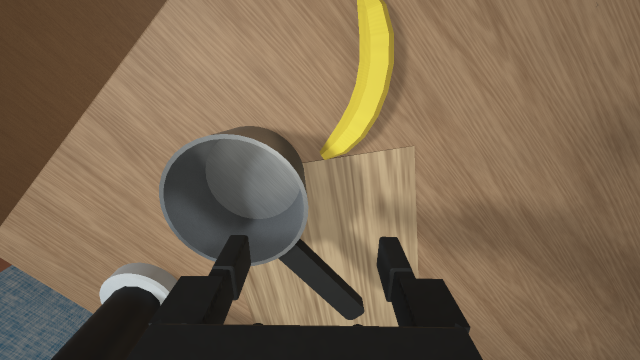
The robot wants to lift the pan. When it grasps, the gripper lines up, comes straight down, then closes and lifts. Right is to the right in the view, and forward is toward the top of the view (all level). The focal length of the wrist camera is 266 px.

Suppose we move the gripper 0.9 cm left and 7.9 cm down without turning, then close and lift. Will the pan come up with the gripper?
Yes.

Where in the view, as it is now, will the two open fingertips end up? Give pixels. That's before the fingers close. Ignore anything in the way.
[262, 193] and [349, 194]

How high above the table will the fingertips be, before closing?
4.8 cm

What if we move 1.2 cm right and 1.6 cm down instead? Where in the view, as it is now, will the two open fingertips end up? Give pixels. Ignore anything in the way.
[275, 235] and [392, 236]

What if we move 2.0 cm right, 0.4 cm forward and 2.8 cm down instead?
[289, 220] and [399, 221]

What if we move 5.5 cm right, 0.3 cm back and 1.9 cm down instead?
[341, 237] and [456, 238]

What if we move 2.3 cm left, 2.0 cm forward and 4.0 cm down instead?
[228, 190] and [335, 191]

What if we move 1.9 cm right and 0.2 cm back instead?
[282, 253] and [410, 254]

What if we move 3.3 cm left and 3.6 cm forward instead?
[182, 194] and [321, 196]

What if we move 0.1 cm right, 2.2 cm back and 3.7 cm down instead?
[266, 243] and [366, 244]

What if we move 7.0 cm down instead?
[271, 197] and [361, 198]
